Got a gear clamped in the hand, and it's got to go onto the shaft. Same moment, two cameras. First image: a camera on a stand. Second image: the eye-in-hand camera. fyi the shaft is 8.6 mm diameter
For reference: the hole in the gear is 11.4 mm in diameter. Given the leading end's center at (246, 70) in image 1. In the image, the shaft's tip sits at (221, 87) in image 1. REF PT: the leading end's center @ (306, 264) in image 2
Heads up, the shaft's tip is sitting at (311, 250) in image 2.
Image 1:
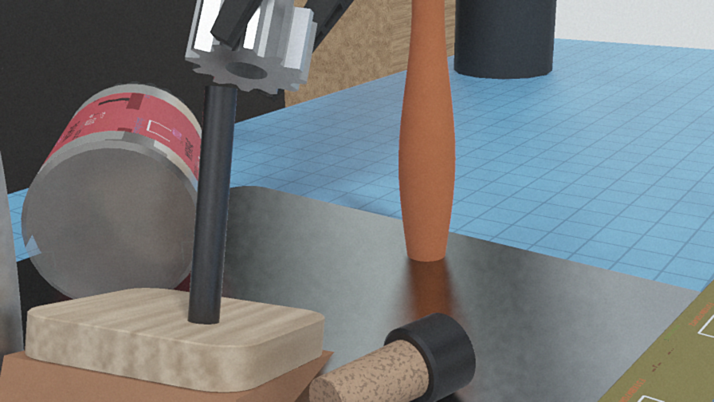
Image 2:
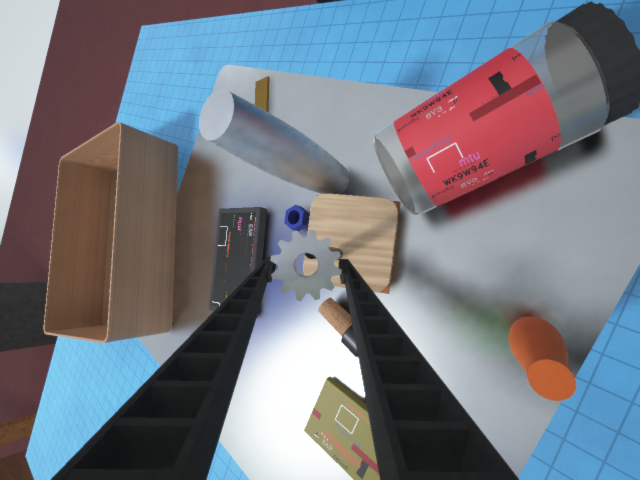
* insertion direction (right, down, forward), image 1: [-0.08, 1.00, 0.05]
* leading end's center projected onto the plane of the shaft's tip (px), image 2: (309, 264)
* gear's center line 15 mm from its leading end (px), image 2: (306, 265)

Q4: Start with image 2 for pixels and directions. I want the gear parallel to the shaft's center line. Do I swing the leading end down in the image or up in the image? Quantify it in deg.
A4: 0°

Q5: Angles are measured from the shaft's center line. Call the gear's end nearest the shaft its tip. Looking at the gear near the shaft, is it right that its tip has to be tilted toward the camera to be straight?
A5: Yes

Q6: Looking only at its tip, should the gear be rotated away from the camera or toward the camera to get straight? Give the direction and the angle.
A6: Toward the camera, 17°
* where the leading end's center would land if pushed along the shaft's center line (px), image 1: (244, 89)
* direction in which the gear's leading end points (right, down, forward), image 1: [-0.16, 0.96, -0.23]
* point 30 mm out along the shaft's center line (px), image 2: (291, 248)
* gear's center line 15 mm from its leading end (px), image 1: (256, 19)
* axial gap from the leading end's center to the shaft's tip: 4.8 mm

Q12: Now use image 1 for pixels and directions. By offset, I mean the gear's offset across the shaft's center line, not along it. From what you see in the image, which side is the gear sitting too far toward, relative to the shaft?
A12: The right
